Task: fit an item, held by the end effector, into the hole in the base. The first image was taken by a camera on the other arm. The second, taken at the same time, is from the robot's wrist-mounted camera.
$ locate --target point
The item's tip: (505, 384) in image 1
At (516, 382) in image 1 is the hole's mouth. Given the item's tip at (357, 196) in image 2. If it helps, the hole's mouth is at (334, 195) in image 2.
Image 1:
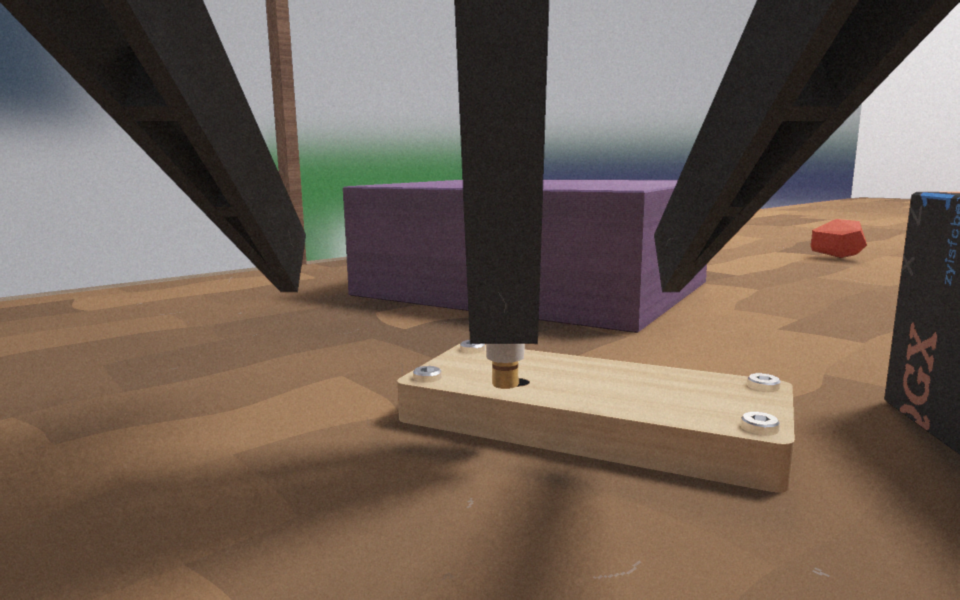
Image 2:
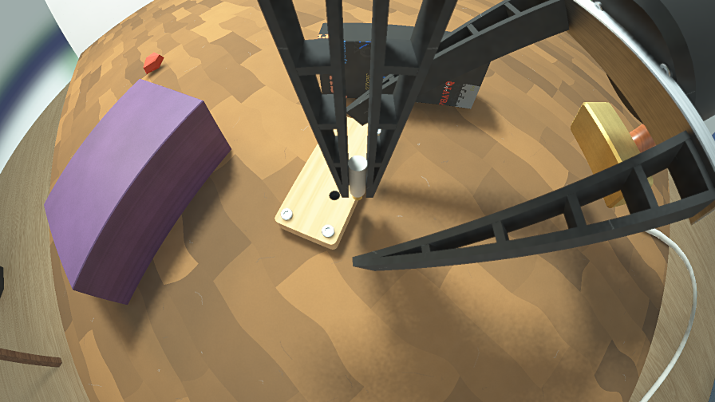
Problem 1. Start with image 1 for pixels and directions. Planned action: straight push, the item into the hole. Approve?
Not yet. Shift the item 2 mm right and 12 mm away from the camera. Then slide it straight in.
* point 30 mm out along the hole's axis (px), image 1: (516, 243)
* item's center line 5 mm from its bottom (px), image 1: (505, 360)
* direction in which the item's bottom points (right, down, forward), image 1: [0.01, 0.98, 0.21]
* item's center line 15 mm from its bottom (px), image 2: (357, 180)
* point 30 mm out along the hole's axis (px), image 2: (328, 161)
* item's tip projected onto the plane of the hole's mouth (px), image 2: (357, 199)
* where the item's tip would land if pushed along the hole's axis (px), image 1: (505, 402)
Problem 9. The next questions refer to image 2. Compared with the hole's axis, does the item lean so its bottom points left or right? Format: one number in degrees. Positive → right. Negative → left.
0
